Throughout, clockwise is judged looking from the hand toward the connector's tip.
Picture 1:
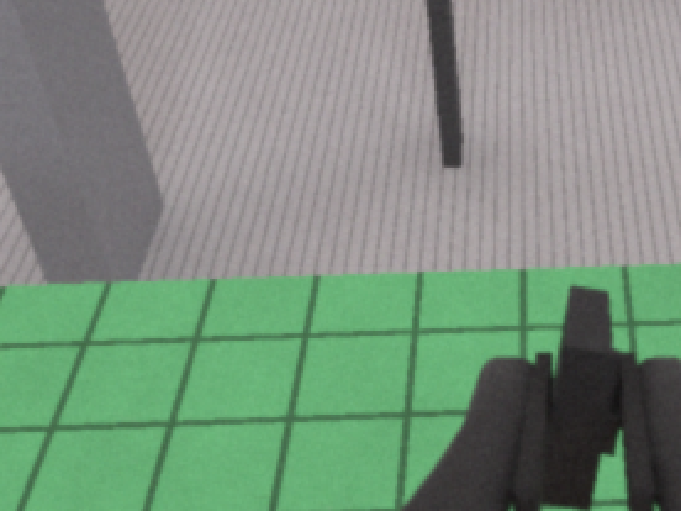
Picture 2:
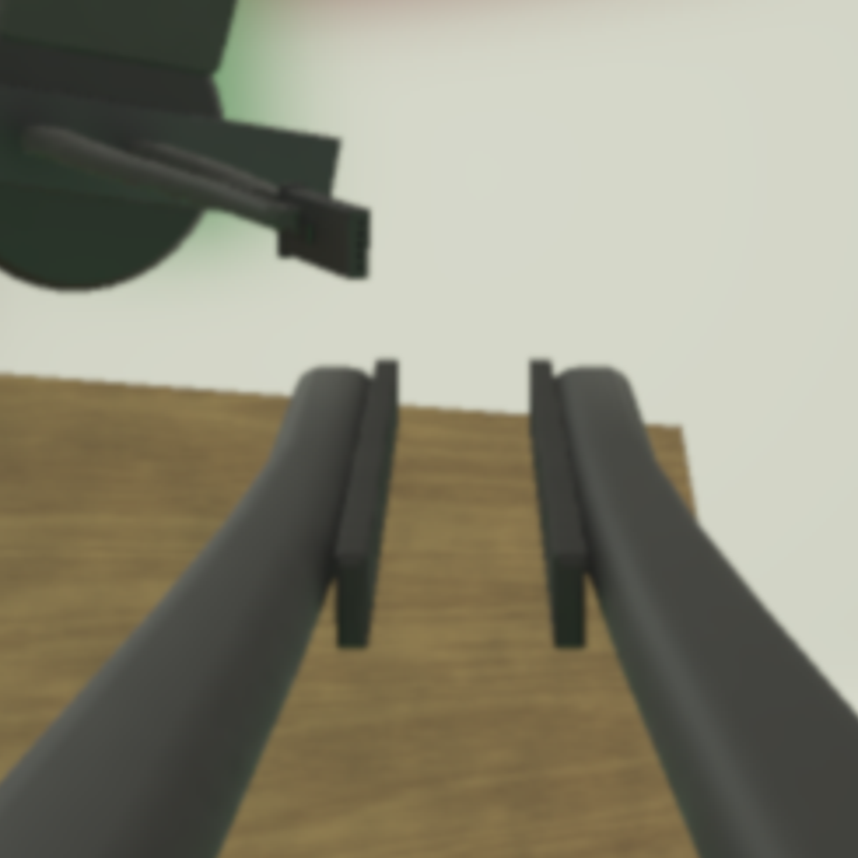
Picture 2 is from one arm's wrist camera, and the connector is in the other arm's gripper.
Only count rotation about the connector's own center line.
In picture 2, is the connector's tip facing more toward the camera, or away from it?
Toward
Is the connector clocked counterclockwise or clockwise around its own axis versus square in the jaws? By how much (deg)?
10.3° clockwise
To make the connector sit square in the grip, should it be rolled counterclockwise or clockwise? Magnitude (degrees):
10.3° counterclockwise
